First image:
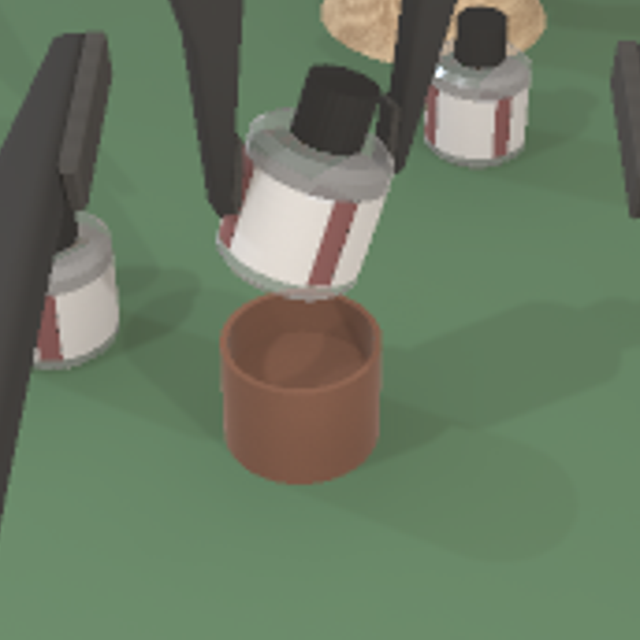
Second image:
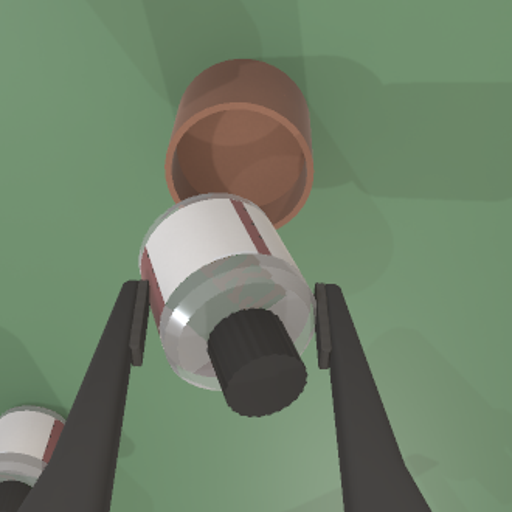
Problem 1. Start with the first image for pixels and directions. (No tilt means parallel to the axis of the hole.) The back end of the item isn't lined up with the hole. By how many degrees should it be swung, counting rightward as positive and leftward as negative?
-17°
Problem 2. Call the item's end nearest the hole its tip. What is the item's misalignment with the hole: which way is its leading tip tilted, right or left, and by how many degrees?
Left, 17 degrees
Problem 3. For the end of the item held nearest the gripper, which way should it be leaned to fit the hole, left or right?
left
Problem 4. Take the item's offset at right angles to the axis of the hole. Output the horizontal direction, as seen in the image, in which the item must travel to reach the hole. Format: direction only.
right
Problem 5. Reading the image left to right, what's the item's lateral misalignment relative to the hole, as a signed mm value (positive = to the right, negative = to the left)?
-3 mm
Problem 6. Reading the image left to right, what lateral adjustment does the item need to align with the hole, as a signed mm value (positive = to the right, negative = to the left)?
+3 mm
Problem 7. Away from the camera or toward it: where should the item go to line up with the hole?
Away from it
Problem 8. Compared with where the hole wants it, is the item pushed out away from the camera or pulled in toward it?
Pulled in
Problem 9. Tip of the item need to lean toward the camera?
No
